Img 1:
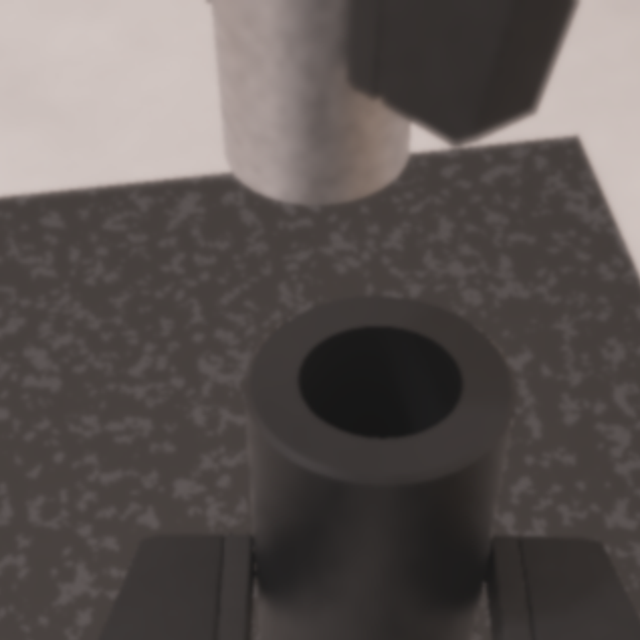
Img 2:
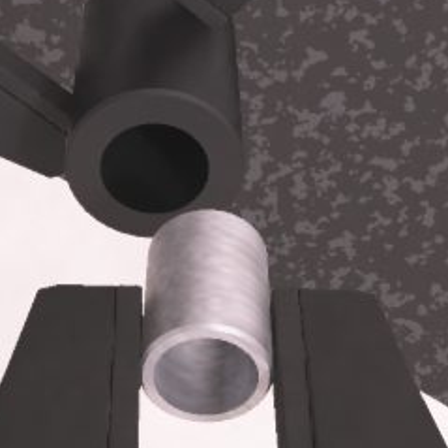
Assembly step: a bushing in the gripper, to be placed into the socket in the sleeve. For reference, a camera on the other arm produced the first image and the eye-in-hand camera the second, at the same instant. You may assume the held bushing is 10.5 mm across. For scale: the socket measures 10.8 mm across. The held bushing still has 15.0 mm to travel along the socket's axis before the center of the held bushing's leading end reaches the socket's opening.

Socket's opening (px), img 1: (380, 380)
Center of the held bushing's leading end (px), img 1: (317, 145)
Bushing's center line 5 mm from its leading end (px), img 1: (315, 62)
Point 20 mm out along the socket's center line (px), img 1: (397, 88)
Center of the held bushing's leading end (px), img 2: (207, 259)
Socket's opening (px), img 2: (154, 170)
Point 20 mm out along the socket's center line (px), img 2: (151, 306)
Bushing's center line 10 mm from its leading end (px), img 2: (206, 334)
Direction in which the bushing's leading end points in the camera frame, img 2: [0.04, -0.65, 0.76]
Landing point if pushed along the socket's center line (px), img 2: (204, 160)
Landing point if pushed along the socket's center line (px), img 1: (316, 351)
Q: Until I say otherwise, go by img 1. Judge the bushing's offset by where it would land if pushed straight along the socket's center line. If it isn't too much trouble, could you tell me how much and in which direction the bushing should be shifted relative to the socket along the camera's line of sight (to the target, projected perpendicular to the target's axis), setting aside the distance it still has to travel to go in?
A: 2.6 mm toward the camera
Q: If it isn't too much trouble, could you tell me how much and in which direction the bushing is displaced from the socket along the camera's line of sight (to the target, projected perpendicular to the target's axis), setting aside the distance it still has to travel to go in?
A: 2.6 mm away from the camera
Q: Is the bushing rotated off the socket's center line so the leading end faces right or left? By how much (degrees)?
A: 1° right
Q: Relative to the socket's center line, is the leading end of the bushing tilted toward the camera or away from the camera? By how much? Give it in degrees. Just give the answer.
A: 3° away
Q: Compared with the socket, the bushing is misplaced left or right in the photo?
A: Left
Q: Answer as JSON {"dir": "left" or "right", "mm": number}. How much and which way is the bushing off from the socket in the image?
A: {"dir": "left", "mm": 4.3}
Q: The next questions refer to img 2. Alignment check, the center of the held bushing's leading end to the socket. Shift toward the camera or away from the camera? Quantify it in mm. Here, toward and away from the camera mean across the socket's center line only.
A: 1.1 mm away
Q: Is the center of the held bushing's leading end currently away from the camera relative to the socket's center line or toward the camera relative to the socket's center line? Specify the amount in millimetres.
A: 1.1 mm toward
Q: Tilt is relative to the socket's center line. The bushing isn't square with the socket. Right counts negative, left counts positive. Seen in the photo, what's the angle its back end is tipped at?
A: 2°
